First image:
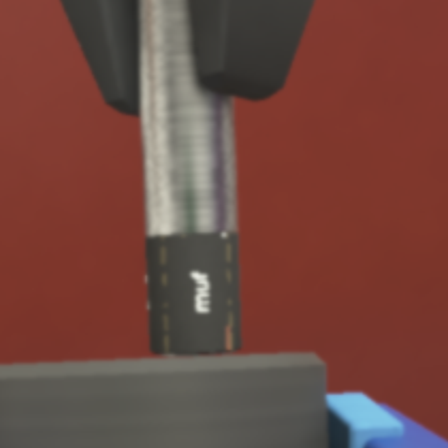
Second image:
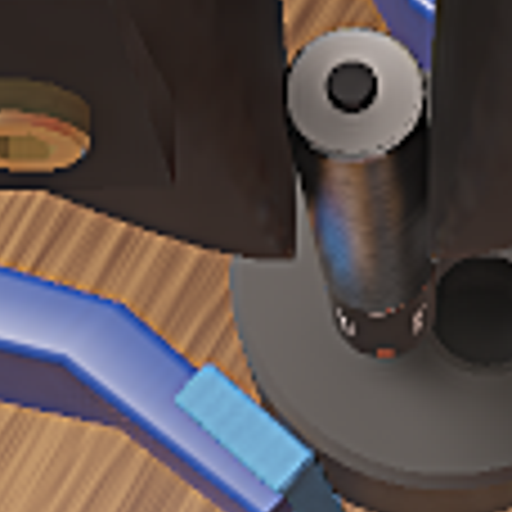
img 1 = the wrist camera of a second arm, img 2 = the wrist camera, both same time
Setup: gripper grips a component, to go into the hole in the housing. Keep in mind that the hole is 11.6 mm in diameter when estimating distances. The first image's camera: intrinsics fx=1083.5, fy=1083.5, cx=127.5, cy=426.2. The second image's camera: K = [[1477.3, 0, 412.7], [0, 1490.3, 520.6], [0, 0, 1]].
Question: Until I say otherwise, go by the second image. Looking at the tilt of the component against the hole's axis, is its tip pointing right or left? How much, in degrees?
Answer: right, 4 degrees
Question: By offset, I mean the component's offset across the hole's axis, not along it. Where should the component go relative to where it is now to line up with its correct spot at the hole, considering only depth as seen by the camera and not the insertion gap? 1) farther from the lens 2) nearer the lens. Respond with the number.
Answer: 1
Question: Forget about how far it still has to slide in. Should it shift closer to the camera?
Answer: No
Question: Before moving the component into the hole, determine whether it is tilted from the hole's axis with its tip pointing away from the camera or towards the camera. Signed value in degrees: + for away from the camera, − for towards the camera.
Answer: -3
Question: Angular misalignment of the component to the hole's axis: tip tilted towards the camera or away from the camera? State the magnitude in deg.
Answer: towards, 3 degrees
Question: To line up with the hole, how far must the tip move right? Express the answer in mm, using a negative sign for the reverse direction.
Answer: 10.2
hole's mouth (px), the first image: [128, 360]
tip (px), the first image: [195, 352]
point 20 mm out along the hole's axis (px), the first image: [122, 192]
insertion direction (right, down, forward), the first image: [0.04, 1.00, 0.06]
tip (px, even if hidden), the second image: [384, 308]
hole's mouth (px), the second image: [486, 306]
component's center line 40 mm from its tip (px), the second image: [356, 118]
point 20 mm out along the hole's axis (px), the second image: [505, 241]
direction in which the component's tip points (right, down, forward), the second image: [0.03, 0.21, 0.98]
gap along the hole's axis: 0.6 mm
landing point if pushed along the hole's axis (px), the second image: [384, 310]
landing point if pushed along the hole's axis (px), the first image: [195, 357]
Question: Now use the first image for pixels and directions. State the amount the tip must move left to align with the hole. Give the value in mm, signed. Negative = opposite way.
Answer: 7.8
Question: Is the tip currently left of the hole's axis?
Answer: no
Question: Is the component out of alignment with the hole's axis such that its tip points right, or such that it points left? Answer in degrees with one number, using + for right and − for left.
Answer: 0
